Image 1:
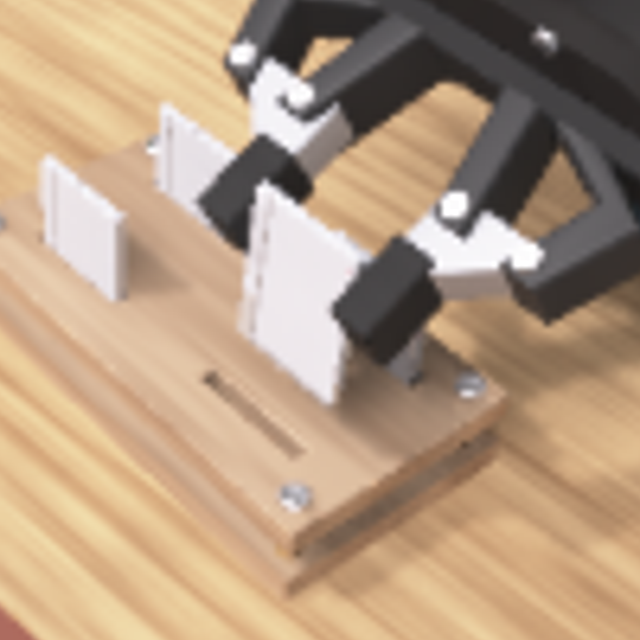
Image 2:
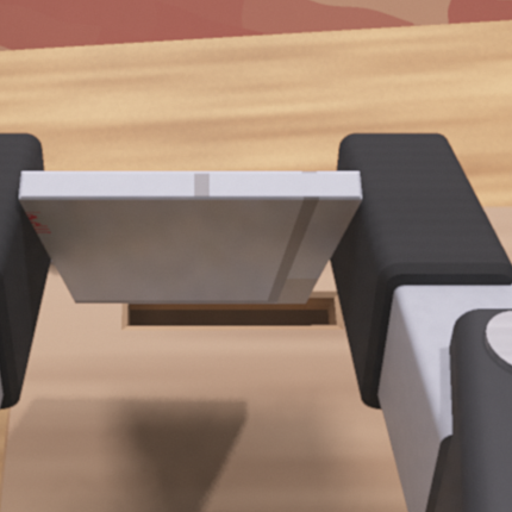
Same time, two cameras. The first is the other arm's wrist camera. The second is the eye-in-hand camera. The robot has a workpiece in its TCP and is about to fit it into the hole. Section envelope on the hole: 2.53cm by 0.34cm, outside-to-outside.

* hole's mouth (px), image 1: (253, 411)
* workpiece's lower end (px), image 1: (286, 367)
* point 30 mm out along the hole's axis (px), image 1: (263, 285)
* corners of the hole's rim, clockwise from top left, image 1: (200, 376), (215, 368), (307, 447), (293, 456)
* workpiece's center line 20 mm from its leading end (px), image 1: (301, 278)
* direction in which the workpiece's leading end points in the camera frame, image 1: [-0.06, 0.78, 0.63]
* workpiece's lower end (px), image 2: (190, 293)
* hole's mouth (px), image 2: (232, 310)
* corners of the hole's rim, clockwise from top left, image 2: (127, 296), (335, 296), (338, 324), (126, 324)
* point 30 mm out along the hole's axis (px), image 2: (251, 217)
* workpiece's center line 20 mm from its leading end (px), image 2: (190, 236)
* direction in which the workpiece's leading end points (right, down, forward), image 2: [0.00, 0.45, 0.89]
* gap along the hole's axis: 14 mm
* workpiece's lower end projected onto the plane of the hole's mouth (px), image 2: (188, 327)
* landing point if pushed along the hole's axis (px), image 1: (281, 423)

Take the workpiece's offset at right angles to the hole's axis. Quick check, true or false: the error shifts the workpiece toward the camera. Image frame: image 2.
True

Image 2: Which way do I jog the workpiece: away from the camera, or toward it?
away

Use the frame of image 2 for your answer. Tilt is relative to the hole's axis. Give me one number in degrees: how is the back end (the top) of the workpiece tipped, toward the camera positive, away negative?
+3°

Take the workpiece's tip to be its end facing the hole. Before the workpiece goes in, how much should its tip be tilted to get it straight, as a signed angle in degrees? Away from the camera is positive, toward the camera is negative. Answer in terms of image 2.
-3°

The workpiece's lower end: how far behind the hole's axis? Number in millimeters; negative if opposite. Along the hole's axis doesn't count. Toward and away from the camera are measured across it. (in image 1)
-2

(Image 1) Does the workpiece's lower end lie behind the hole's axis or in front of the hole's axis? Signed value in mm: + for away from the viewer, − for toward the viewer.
-2
